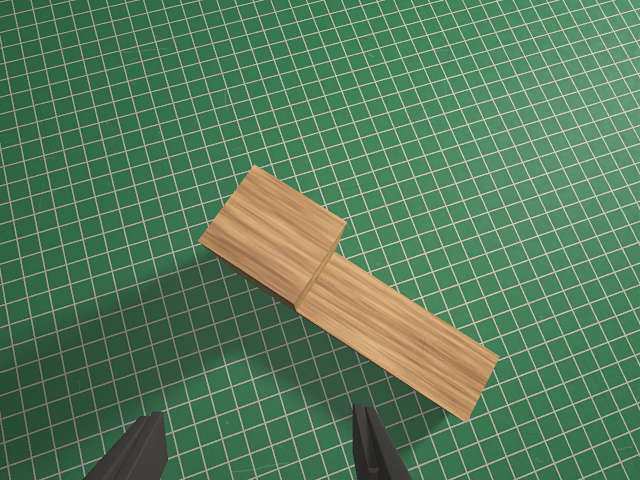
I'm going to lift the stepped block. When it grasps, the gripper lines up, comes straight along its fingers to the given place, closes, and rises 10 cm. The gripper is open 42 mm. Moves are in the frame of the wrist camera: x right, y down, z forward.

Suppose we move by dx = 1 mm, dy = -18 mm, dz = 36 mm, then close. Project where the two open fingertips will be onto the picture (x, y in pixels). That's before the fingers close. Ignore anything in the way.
[214, 320] and [346, 316]

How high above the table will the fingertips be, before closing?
52 mm

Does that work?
No.

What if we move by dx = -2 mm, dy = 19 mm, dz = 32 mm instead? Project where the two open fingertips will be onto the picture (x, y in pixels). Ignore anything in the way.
[200, 445] and [336, 439]

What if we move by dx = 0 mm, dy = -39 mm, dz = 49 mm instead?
[221, 252] and [340, 250]

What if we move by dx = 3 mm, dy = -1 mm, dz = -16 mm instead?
[150, 474] and [376, 463]

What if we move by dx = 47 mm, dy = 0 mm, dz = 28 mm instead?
[363, 388] and [502, 383]

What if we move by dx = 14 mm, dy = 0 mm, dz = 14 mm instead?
[240, 408] and [399, 402]

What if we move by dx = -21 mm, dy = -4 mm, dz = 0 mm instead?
[70, 416] and [258, 409]

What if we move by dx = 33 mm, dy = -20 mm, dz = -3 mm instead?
[314, 352] and [504, 346]
